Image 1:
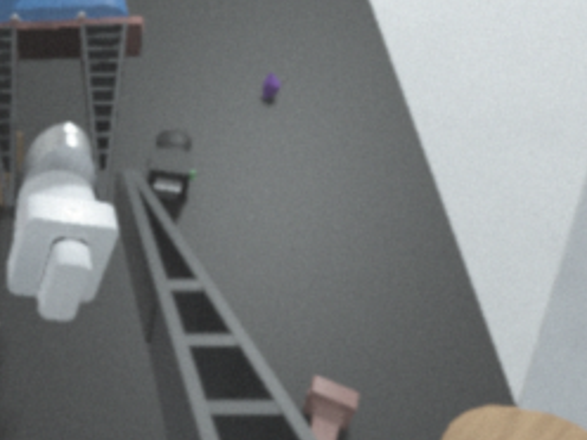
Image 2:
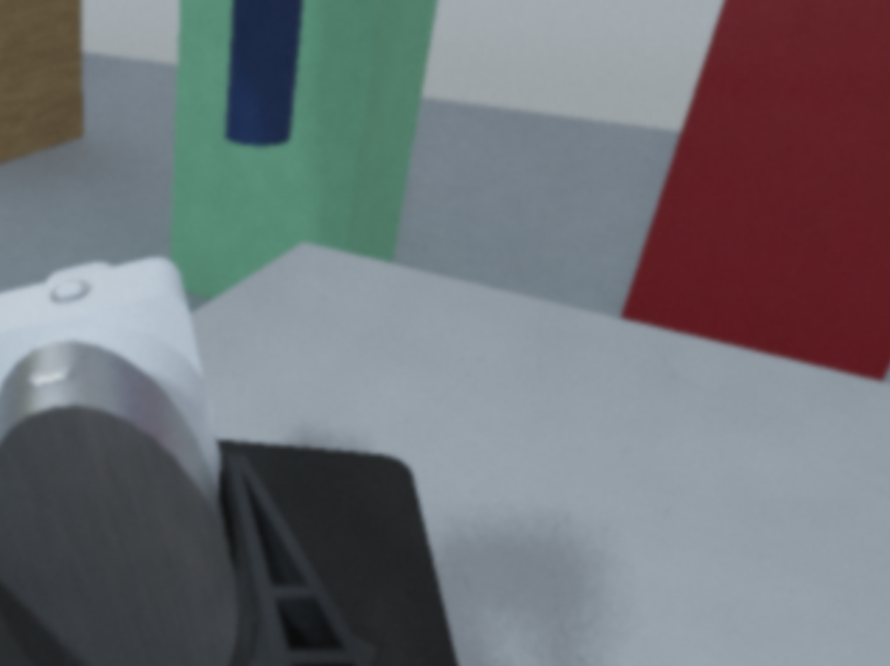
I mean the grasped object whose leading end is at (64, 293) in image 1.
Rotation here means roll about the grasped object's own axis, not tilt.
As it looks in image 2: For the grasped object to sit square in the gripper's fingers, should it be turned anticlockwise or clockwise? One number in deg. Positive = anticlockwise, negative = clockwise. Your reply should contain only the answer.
-14
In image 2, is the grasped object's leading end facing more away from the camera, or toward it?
away
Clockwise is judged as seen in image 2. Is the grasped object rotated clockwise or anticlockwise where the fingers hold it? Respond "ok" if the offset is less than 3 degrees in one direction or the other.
anticlockwise
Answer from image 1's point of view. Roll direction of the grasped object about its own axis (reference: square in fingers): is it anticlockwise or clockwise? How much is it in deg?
clockwise, 14 degrees
